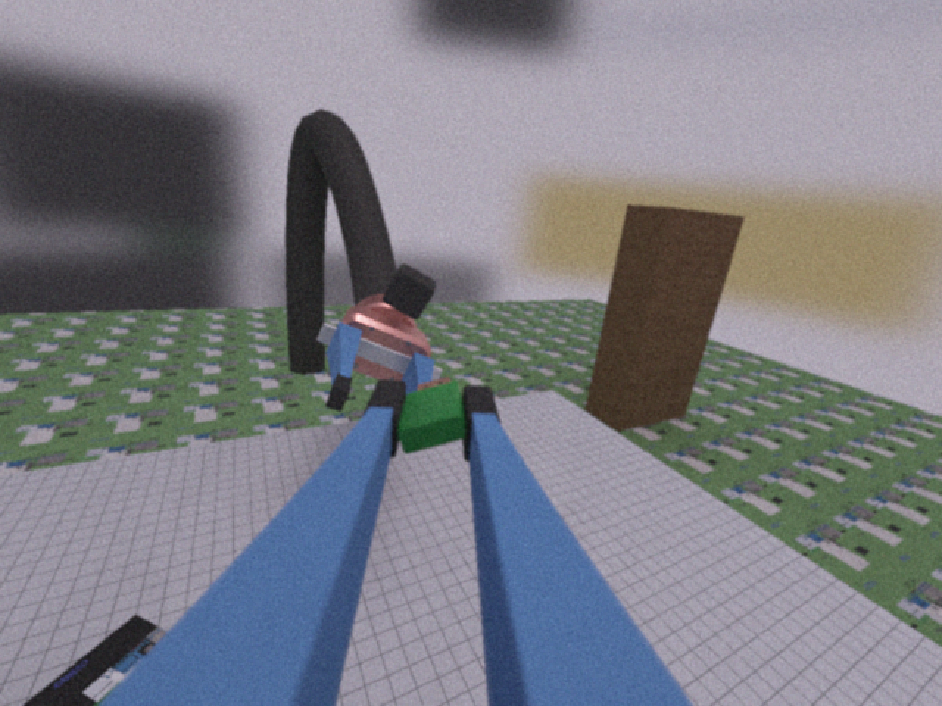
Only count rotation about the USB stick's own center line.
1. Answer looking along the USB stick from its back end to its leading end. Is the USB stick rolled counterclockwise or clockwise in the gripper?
Counterclockwise
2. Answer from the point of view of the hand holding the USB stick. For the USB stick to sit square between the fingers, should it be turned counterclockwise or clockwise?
Clockwise
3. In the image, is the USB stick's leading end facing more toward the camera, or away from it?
Away
